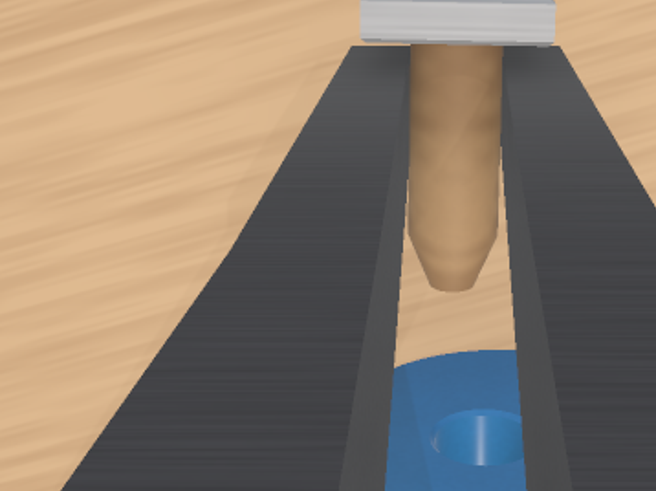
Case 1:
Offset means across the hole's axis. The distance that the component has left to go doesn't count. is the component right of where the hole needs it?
no

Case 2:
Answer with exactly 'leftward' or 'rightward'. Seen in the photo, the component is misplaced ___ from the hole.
leftward

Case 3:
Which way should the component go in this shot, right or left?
It should go right.
